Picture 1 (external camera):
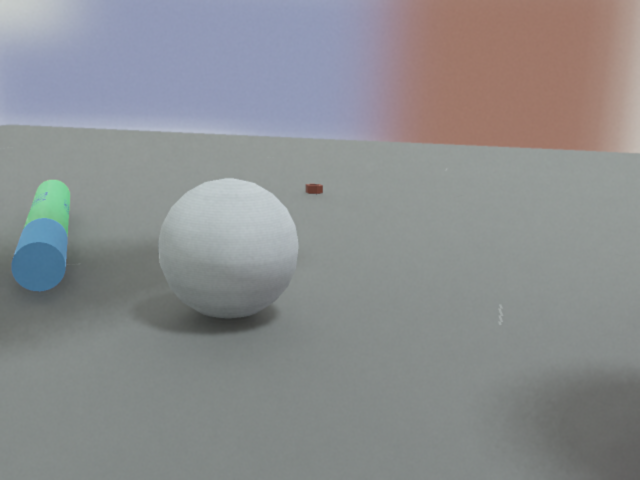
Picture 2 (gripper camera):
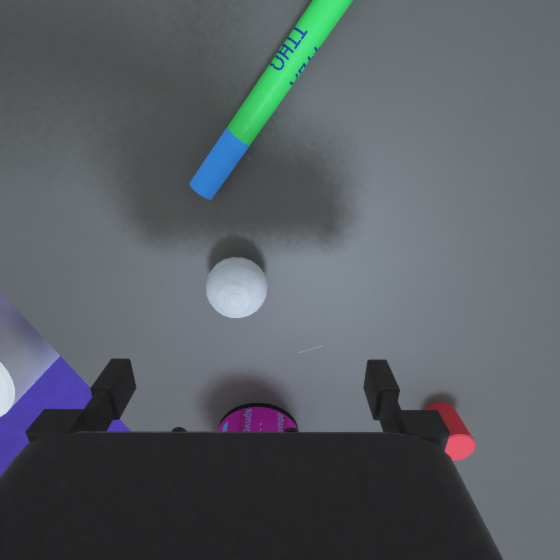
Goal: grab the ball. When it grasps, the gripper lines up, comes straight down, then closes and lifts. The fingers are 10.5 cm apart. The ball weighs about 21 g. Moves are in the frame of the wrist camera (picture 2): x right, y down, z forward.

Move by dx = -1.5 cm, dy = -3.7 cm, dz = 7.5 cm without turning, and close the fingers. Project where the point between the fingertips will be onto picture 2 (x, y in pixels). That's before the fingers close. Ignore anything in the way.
(237, 289)

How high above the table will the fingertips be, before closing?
1.9 cm

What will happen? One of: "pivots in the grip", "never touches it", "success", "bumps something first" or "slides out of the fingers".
success

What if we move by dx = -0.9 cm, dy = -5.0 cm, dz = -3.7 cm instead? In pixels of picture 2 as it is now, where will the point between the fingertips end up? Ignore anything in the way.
(213, 260)
